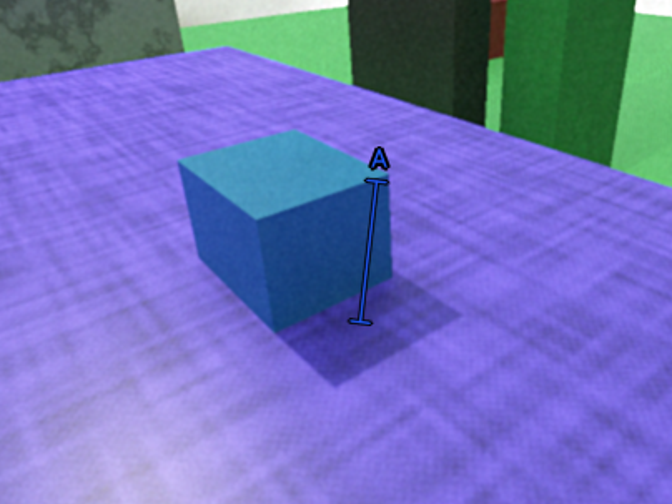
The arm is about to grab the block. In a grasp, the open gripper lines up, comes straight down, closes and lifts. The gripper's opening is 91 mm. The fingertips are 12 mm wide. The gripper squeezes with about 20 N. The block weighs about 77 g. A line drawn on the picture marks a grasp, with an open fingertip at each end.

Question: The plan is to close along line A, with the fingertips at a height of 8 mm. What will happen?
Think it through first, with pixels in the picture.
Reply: Open fingertips: [360, 322] and [376, 181]
Way in: clear.
The fingers overlap it by 28 mm from their tips.
They meet a corner or a slope.
That's too steep for friction to hold.
Answer: It slips out as the fingers close.
